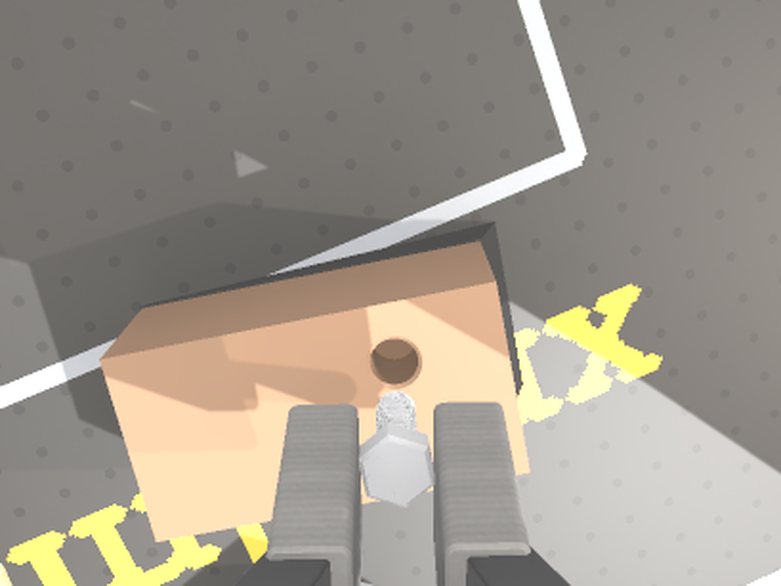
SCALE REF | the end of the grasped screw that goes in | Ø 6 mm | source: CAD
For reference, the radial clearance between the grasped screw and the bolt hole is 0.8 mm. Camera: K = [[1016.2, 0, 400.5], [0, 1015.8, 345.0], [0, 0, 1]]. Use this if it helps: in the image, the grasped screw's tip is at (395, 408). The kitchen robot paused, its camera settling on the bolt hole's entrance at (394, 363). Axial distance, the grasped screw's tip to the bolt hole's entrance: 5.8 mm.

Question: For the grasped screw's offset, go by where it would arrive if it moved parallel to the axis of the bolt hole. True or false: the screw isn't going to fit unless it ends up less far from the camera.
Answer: True
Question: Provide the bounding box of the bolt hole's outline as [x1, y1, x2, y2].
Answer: [369, 339, 418, 385]
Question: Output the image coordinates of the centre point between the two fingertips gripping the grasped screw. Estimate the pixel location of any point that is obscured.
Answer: (396, 471)
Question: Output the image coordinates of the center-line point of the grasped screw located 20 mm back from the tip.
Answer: (396, 464)
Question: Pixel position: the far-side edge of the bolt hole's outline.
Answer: (394, 385)
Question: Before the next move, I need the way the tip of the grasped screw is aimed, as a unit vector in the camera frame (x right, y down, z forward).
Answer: [-0.01, -0.31, 0.95]
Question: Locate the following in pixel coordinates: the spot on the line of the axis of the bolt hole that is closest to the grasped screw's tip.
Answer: (394, 375)
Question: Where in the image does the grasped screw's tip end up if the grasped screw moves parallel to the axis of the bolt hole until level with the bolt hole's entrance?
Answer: (395, 394)
